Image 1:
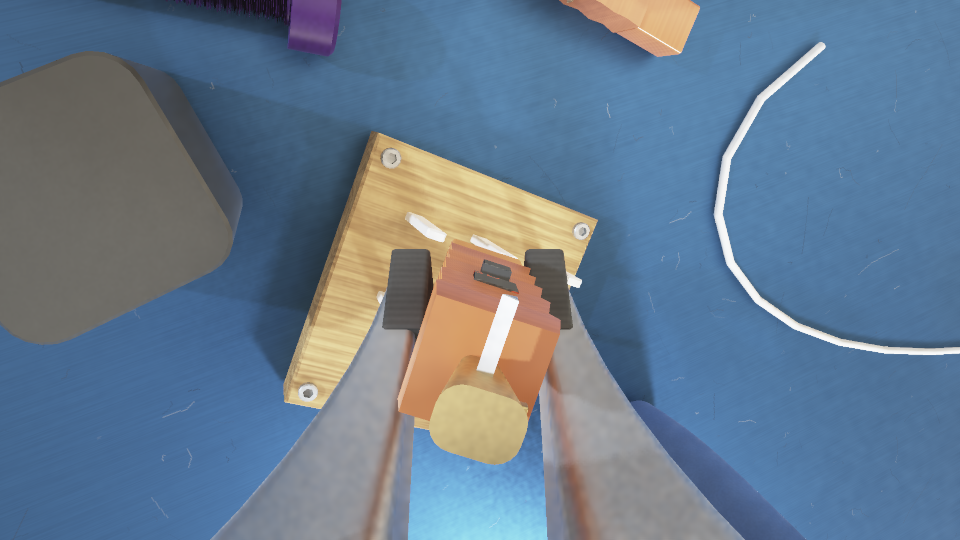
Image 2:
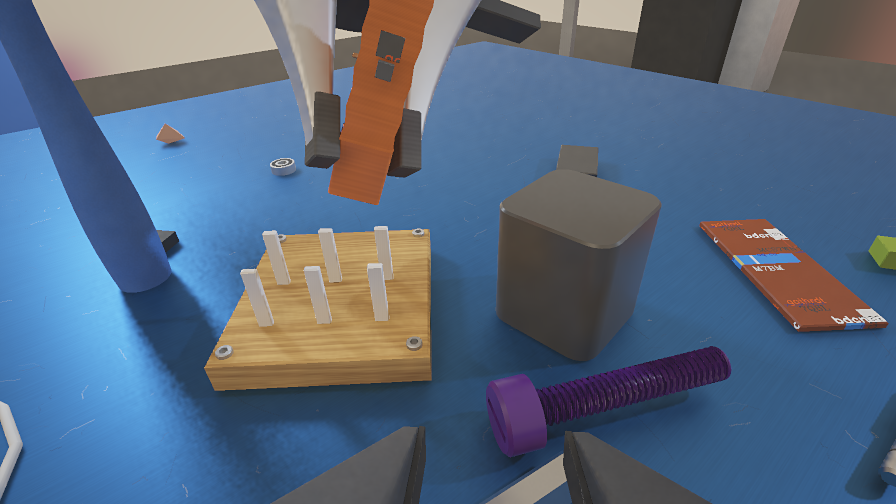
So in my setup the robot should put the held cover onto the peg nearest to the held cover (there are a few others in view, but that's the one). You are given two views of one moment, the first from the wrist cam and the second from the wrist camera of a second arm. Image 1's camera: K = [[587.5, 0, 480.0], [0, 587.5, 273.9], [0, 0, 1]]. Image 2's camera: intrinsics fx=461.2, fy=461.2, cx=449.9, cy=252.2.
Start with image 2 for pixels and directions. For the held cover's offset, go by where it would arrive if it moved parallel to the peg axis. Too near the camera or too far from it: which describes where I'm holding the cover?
Too far from it.
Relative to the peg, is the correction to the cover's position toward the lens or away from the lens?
Toward the lens
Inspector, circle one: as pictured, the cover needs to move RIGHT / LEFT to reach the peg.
Right
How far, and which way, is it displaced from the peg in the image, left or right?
2.6 mm left
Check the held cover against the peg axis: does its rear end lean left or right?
Right
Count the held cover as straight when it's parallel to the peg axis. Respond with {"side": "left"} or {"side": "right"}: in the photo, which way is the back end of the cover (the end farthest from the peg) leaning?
{"side": "right"}
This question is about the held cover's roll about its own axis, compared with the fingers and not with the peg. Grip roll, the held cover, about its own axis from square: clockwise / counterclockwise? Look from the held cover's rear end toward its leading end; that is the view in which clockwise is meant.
Clockwise
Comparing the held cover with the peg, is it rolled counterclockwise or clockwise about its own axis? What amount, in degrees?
3° counterclockwise
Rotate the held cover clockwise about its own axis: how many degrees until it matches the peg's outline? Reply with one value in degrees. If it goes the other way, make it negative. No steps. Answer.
3
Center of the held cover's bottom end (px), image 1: (478, 277)
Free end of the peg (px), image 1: (436, 235)
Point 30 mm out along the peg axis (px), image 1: (472, 263)
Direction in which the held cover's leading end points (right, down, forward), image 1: [0.00, -0.16, 0.99]
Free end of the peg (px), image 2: (374, 264)
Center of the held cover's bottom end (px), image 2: (354, 190)
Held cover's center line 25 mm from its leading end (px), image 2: (372, 117)
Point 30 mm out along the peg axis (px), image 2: (362, 187)
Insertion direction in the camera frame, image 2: [0.03, 0.82, 0.57]
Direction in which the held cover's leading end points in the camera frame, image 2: [-0.32, 0.80, 0.51]
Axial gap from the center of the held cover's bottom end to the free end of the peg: 27.8 mm
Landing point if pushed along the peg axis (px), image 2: (366, 260)
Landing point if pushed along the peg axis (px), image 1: (443, 249)
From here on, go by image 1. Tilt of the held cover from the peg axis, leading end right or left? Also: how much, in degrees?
19° right
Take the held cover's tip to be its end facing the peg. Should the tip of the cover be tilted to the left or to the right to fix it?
The tip should be tilted to the left.
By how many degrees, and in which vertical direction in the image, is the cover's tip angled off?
7° down
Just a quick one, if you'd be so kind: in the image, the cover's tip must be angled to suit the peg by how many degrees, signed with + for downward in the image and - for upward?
-7°
